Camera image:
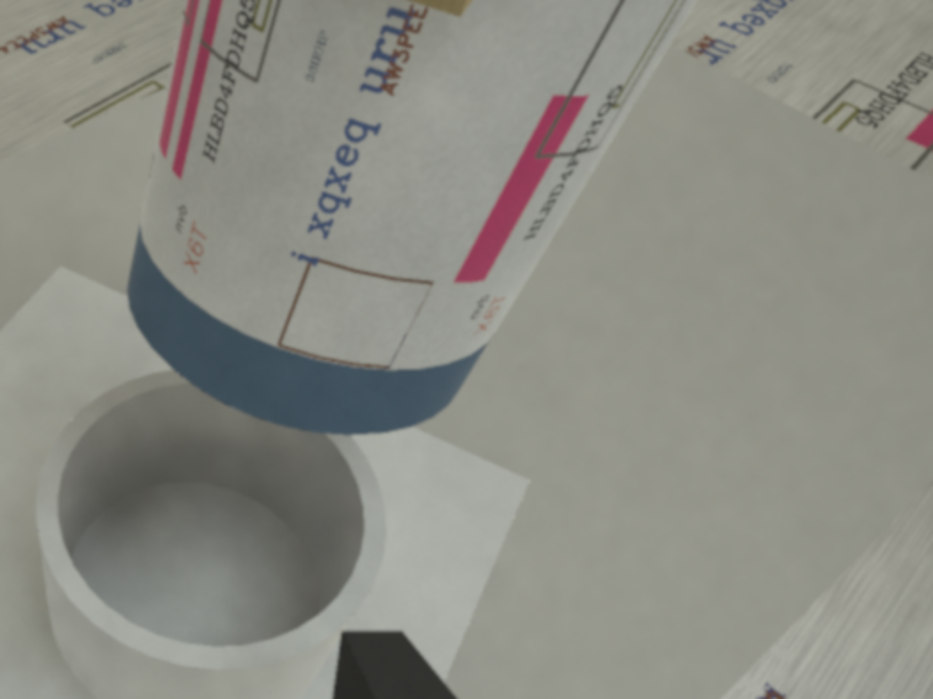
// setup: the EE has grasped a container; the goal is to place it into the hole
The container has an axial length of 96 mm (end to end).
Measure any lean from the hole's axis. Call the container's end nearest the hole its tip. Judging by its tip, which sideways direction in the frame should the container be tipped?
Right
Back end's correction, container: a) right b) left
b
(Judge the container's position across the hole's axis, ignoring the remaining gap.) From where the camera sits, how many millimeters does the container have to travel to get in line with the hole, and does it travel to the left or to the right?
7 mm, to the left
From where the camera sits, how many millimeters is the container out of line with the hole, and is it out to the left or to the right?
7 mm, to the right
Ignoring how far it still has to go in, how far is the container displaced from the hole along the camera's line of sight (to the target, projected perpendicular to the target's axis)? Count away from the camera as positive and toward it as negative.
+16 mm
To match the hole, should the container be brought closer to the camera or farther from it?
Closer
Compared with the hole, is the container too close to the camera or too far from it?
Too far
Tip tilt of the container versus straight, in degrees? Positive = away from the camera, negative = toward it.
-13°
